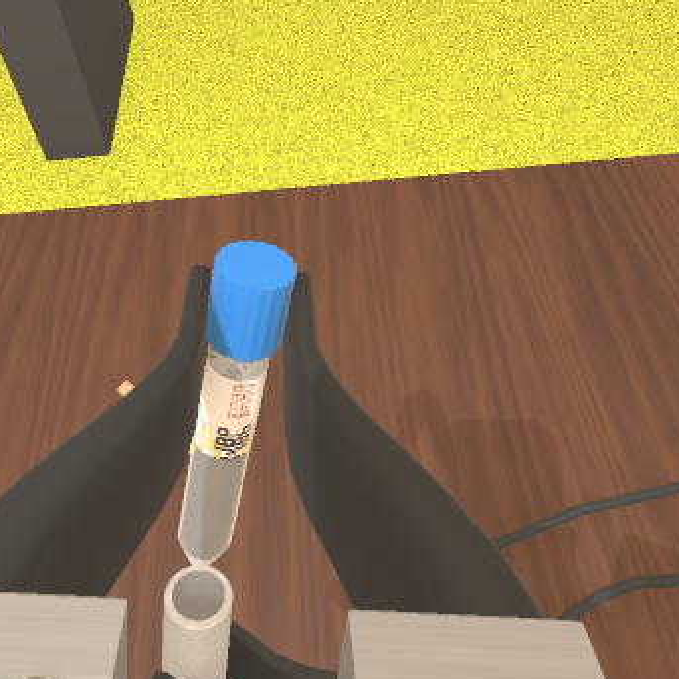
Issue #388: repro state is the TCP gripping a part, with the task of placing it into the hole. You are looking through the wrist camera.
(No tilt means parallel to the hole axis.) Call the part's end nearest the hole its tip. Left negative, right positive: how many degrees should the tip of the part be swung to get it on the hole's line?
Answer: 5°

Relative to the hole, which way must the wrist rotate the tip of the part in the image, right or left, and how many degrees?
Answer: Right, 5 degrees

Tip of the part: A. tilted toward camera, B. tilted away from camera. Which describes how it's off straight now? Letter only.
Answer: B

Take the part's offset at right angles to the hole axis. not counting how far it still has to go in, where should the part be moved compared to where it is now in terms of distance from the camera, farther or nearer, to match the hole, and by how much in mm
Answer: farther, 2 mm
